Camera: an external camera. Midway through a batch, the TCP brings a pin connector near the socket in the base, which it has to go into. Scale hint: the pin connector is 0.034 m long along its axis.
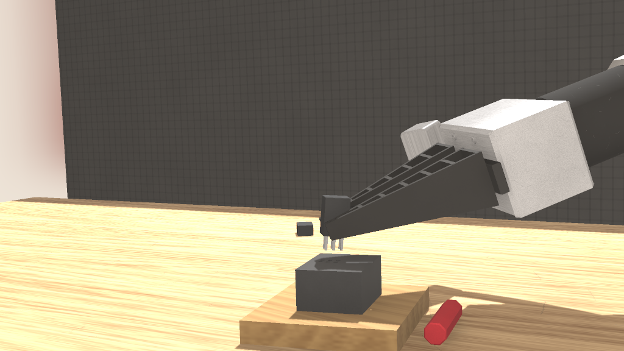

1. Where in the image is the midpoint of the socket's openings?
[329, 261]
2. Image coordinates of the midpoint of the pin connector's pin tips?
[332, 249]
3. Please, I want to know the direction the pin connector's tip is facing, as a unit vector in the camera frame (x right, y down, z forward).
[-0.06, 0.99, 0.11]
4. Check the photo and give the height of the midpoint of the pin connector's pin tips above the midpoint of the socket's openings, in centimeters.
0.6 cm
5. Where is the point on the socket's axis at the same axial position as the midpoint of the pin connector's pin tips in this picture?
[329, 252]
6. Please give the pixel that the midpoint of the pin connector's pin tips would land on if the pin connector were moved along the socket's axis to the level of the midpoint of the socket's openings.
[333, 258]
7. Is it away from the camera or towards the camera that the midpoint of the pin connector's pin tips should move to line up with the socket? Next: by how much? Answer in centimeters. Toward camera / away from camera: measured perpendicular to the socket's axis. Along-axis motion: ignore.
Unclear from this view: probably between 1.4 cm towards and 0.1 cm towards. I'd look again from closer, or from another side.
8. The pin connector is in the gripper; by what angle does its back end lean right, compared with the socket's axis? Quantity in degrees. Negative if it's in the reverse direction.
6
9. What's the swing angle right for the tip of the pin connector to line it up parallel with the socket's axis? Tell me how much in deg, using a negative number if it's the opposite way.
6
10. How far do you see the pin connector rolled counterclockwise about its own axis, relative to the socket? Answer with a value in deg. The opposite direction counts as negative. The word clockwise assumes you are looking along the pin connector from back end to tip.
29
